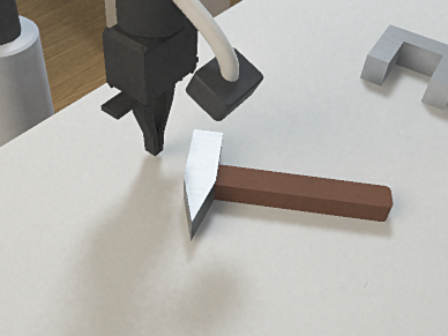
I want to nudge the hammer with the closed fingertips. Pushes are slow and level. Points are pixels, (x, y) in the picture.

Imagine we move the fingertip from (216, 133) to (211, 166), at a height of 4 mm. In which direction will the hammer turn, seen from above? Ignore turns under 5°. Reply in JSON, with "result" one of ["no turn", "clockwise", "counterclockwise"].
{"result": "no turn"}
